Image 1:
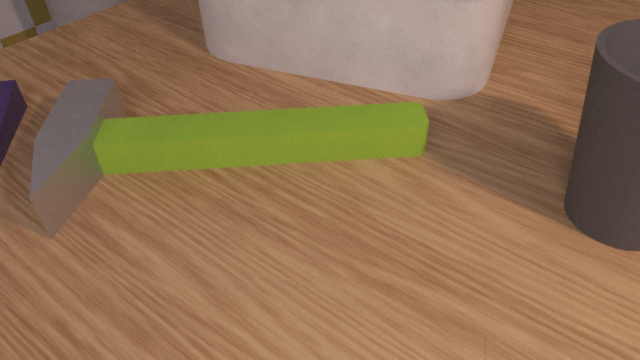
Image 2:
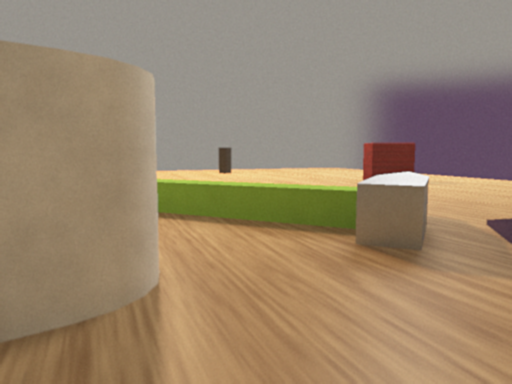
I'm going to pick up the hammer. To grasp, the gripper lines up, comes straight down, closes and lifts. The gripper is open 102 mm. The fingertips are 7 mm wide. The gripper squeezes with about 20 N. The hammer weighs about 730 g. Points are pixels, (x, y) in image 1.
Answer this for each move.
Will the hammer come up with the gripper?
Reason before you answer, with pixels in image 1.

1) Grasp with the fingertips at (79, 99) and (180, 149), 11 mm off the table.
Way in: a finger hits the hammer at (173, 136).
Answer: No.
